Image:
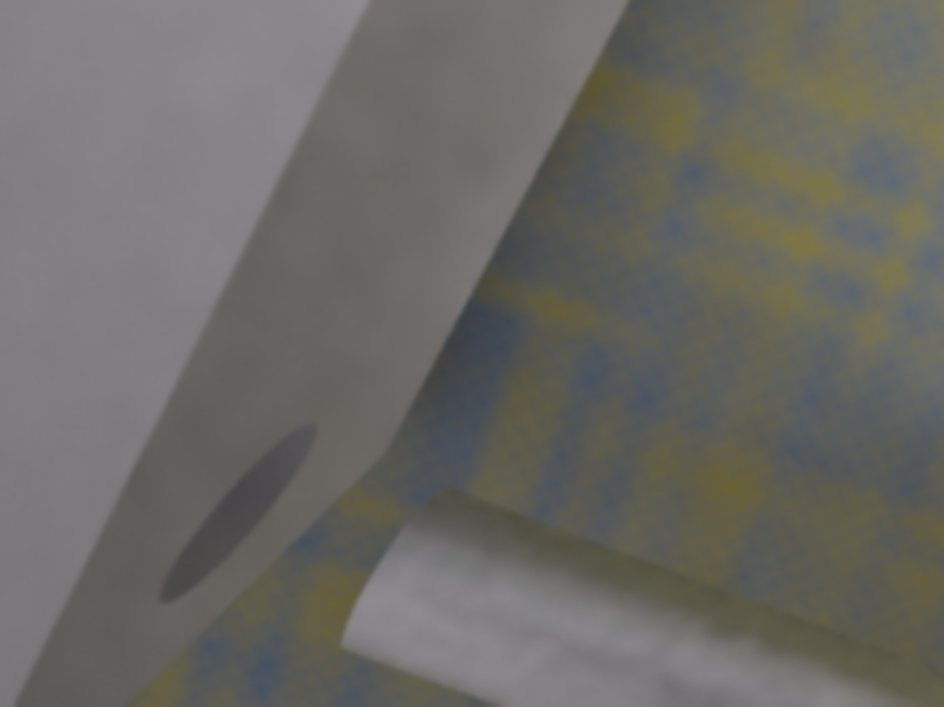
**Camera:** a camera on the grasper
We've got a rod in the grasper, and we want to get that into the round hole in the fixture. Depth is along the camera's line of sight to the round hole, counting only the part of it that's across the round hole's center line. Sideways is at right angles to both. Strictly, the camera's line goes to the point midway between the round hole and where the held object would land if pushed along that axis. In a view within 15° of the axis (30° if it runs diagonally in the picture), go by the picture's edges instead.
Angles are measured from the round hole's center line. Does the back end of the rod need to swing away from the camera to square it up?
Yes
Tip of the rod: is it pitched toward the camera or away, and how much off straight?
Away, 5°
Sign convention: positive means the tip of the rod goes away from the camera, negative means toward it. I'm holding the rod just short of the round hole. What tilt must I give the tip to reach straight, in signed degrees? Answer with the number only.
-5
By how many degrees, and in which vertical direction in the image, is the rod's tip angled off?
5° down
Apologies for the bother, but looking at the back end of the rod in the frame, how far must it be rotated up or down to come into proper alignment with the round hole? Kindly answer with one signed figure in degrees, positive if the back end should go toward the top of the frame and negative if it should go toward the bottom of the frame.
-5°
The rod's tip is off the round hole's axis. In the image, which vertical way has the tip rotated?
Down
